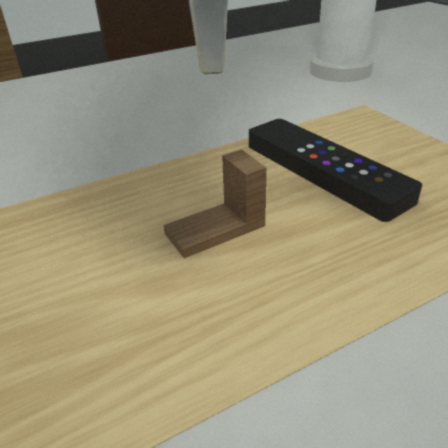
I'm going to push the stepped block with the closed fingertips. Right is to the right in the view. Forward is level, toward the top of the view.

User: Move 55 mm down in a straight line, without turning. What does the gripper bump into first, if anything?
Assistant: Nothing
